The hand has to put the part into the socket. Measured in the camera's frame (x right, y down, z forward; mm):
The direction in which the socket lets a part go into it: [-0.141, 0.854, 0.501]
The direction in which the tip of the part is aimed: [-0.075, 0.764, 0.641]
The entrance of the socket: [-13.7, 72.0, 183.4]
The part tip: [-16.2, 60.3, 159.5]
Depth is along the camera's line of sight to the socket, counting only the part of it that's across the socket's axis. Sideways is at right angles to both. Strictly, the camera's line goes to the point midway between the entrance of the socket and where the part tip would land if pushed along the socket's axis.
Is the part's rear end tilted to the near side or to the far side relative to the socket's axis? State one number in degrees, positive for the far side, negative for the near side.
-10

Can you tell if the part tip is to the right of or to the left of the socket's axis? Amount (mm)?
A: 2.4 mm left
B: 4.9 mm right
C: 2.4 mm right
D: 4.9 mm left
D

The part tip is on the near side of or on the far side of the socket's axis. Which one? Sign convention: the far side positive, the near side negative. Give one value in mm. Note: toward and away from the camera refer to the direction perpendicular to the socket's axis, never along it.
-15.0

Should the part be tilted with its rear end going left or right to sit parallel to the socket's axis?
right
